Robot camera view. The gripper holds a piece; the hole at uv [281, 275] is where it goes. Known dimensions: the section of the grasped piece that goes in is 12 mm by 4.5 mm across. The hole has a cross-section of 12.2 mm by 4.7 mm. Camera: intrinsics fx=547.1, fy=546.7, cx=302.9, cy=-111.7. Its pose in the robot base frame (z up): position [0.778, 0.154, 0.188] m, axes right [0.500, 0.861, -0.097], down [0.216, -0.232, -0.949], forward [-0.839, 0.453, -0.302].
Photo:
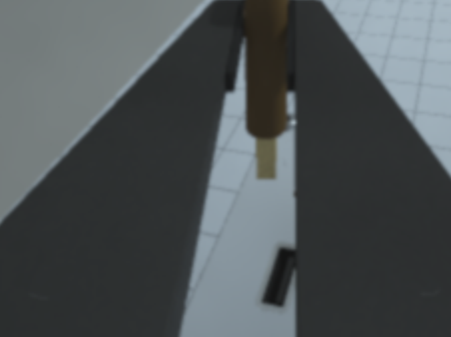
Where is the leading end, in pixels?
[267, 161]

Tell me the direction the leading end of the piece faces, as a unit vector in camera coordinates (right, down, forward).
[-0.01, 0.97, 0.25]

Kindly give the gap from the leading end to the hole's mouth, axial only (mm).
10.7

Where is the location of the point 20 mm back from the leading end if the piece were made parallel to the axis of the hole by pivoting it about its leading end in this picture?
[256, 89]

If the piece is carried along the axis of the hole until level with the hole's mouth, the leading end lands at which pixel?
[272, 196]

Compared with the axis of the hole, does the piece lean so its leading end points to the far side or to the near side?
near side

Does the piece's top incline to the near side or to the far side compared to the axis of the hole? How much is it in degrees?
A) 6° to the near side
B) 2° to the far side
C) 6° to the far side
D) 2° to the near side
B

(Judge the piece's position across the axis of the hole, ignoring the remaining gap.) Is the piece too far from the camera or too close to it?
Too far from the camera, by 19.9 mm.

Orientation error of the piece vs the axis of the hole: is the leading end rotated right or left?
left

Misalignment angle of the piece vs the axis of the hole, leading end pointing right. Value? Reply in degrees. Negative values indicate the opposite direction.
-7

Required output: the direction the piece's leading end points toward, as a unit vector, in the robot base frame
[-0.01, -0.12, -0.99]

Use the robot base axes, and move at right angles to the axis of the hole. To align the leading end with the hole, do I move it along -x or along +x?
+x

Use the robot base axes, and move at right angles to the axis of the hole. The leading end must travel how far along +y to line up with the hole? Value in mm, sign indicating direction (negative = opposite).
-7.4

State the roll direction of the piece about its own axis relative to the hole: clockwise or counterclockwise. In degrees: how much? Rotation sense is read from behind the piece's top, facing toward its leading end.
16° counterclockwise

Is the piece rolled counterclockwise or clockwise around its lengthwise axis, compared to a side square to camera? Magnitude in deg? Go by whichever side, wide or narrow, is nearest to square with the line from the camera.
3° clockwise

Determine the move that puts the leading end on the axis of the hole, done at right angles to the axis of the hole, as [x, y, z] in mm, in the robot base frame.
[18.5, -7.4, 0.0]
